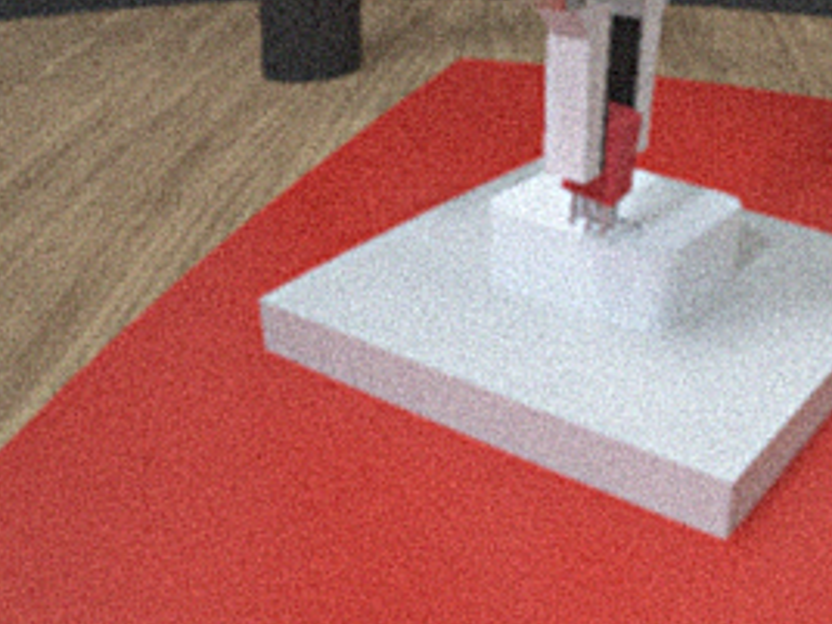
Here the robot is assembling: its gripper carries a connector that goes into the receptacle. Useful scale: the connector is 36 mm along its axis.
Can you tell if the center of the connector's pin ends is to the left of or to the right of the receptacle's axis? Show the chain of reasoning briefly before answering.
Tip at (592, 226), receptacle at (617, 223)
Gap along the axis ≈ 3.0 mm
Pushed straight in, it lands at (591, 235)
Its miss has a component of 25.3 px to the left
Scale that way ≈ 3.5 px/mm
Offset = 25.3 / 3.5 = 7.2 mm
Answer: Left

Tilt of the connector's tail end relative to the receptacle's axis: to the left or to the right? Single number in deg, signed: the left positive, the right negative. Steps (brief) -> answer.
Tip at (592, 226)
10 mm back along its center line: (595, 195)
If it were straight, that would be at (593, 193)
The difference has a component of 1.9 px to the right
At about 3.63 px/mm, that's 1.9 / 3.63 = 0.5 mm
Its tail end leans asin(0.5 / 10) = 3° that way, so its tip points to the left
Answer: -3
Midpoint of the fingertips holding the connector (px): (597, 159)
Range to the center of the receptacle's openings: 30.8 cm
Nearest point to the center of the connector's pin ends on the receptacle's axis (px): (618, 214)
